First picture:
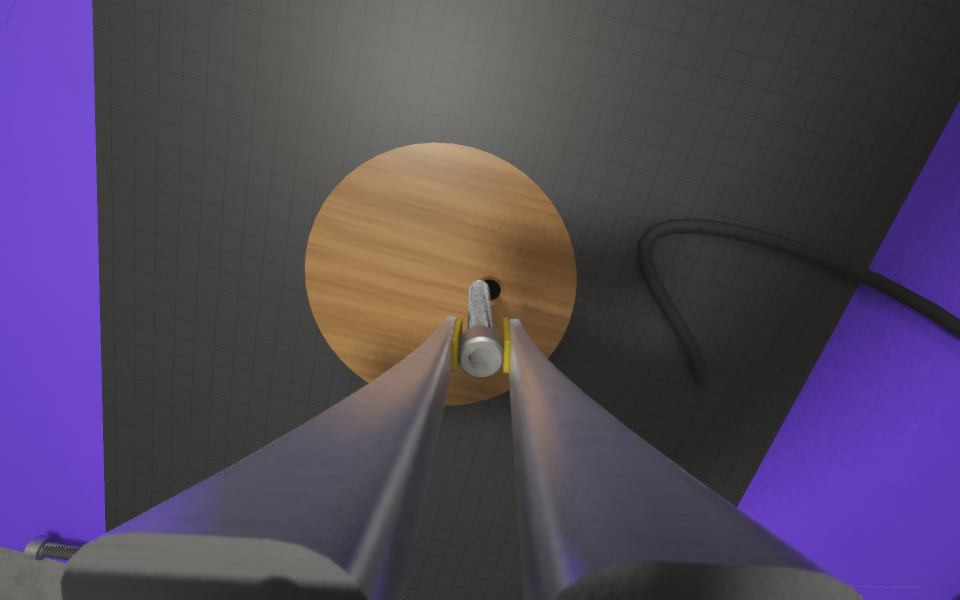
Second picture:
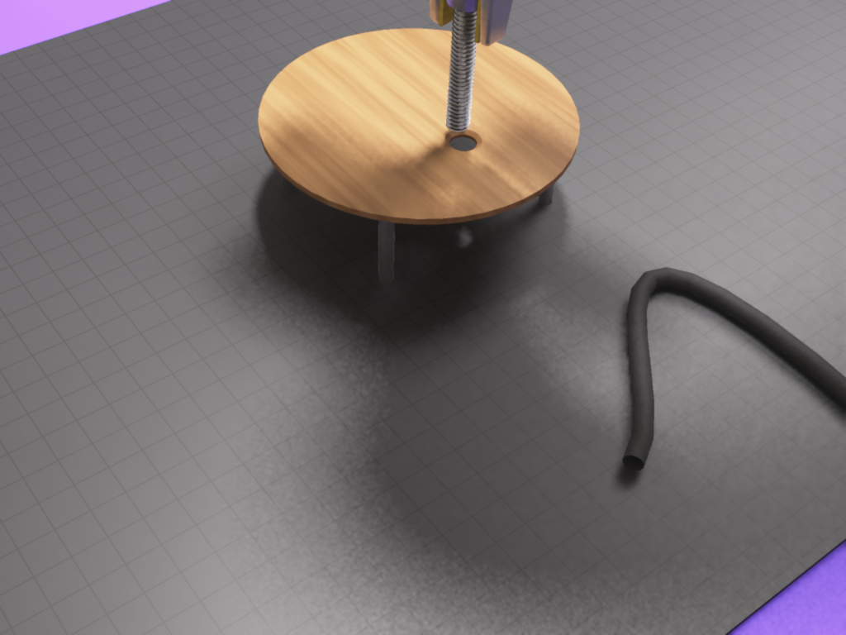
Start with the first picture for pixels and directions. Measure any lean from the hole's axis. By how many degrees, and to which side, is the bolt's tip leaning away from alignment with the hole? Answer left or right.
3 degrees, left
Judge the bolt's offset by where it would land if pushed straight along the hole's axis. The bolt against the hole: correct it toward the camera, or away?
away
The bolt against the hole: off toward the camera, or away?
toward the camera
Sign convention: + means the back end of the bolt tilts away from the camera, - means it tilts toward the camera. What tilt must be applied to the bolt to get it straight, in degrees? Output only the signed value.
-3
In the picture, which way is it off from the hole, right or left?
left
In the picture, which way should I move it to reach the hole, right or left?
right
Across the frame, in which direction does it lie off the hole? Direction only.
left
